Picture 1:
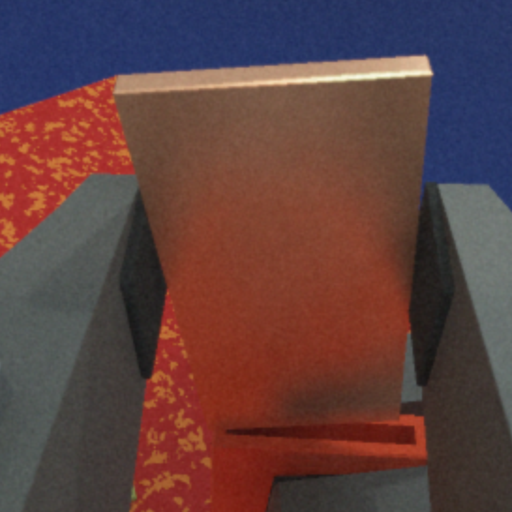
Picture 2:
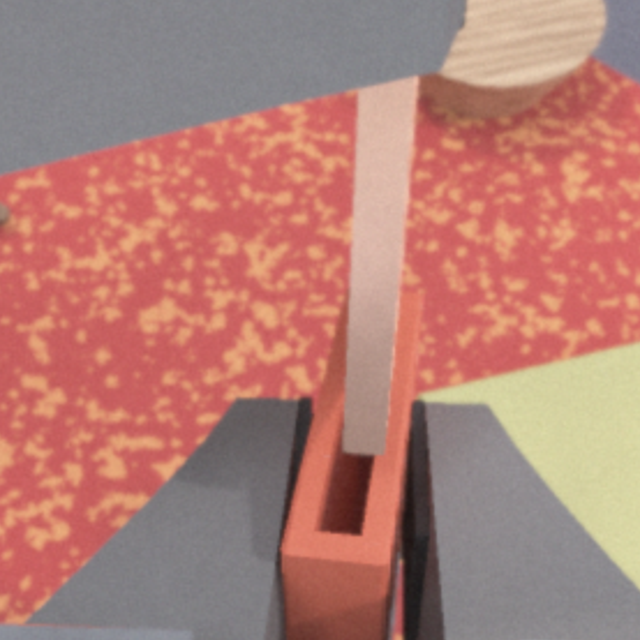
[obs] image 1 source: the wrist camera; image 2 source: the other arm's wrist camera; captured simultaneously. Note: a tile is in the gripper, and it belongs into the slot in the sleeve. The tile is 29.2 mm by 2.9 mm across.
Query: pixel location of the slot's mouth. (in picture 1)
(321, 429)

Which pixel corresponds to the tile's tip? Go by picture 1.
(303, 417)

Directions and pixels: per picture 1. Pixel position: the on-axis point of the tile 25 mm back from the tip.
(293, 317)

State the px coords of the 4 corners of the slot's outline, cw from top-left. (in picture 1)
(227, 414), (414, 425), (416, 445), (225, 434)

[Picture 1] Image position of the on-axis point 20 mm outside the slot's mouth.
(338, 356)

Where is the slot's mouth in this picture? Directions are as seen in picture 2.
(363, 400)

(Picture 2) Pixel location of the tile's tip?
(376, 356)

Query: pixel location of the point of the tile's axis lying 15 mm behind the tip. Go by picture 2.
(389, 169)

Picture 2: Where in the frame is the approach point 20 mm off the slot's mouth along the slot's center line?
(372, 161)

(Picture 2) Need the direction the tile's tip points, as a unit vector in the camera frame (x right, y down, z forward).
[-0.04, 0.80, 0.60]

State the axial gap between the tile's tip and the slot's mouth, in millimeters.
2.2

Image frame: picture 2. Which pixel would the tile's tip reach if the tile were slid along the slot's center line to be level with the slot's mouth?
(375, 377)

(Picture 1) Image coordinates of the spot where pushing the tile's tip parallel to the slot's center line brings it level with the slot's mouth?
(301, 425)

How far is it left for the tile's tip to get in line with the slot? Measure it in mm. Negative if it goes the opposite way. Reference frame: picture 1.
-3.2

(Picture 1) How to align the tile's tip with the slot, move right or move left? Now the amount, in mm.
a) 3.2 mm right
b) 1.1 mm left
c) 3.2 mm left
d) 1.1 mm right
a

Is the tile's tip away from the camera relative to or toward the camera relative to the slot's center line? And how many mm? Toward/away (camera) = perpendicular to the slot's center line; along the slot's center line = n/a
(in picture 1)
0.1 mm away

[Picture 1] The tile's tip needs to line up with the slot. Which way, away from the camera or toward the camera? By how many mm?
0.1 mm toward

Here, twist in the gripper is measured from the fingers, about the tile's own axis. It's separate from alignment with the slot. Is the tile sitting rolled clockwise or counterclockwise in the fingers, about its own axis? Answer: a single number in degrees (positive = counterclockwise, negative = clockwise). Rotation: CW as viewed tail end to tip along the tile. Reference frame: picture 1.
2

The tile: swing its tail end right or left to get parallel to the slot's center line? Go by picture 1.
right

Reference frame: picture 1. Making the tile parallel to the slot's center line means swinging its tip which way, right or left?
left

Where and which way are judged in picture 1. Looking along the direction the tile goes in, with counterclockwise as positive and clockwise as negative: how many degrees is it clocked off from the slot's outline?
2°

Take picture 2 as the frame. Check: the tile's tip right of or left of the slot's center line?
right

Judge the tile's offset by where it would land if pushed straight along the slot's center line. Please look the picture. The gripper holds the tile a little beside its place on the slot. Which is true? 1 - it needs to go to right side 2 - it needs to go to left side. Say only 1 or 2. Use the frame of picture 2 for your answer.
2
